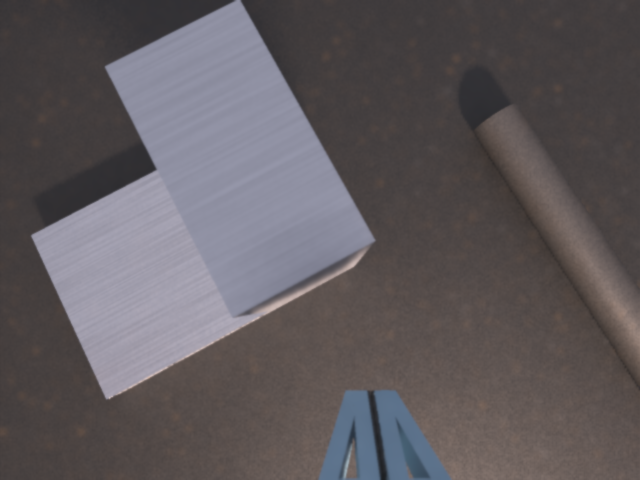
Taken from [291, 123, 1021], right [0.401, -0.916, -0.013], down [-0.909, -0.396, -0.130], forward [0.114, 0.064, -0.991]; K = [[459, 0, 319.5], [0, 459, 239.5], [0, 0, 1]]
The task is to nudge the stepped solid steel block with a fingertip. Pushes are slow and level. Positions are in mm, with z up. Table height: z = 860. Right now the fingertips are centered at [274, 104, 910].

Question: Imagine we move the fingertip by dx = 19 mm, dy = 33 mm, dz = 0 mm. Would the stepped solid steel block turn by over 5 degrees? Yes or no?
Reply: No

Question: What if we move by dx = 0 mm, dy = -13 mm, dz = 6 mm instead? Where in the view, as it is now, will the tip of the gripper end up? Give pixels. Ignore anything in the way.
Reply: [426, 428]

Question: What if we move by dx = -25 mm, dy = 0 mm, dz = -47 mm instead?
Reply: [327, 440]

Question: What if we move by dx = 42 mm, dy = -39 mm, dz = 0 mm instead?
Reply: [592, 299]

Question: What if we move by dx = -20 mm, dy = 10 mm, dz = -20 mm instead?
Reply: [302, 437]

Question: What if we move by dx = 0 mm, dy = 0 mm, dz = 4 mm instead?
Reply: [371, 402]

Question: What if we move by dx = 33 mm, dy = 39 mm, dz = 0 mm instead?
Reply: [275, 204]
